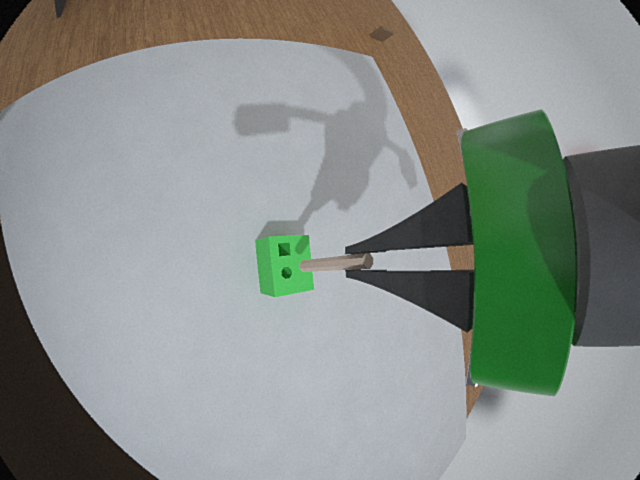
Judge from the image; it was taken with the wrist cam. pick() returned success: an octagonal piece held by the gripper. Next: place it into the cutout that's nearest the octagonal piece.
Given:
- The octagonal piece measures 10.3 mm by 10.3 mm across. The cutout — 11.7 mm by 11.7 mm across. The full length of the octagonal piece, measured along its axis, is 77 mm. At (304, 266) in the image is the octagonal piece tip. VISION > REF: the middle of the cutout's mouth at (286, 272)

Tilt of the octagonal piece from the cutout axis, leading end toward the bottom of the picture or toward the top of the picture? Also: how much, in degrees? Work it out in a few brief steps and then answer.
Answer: Leading end at (304, 266)
50 mm back along its center line: (341, 263)
If it were straight, that would be at (340, 265)
The difference has a component of 2.6 px toward the top of the picture
At about 1.37 px/mm, that's 2.6 / 1.37 = 1.9 mm
Its tail end leans asin(1.9 / 50) = 2° that way, so its leading end points toward the bottom of the picture
Answer: 2° down

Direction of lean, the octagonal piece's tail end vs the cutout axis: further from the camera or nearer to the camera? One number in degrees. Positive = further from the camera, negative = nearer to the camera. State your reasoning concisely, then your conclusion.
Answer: Leading end at (304, 266)
50 mm back along its center line: (341, 263)
If it were straight, that would be at (340, 265)
The difference has a component of 0.9 px further from the camera
At about 1.05 px/mm, that's 0.9 / 1.05 = 0.9 mm
Its tail end leans asin(0.9 / 50) = 1° that way, so its leading end points nearer to the camera
Answer: 1

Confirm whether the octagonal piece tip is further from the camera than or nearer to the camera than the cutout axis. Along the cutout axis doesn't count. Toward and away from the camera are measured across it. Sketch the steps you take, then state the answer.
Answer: Leading end at (304, 266), cutout at (286, 272)
Gap along the axis ≈ 29.1 mm
Pushed straight in, it lands at (289, 266)
Its miss has a component of 2.3 px further from the camera
Scale that way ≈ 0.89 px/mm
Offset = 2.3 / 0.89 = 2.6 mm
Answer: Further
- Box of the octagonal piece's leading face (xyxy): [299, 260, 309, 271]
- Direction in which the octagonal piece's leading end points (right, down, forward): [-0.61, 0.10, 0.79]
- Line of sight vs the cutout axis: 27°
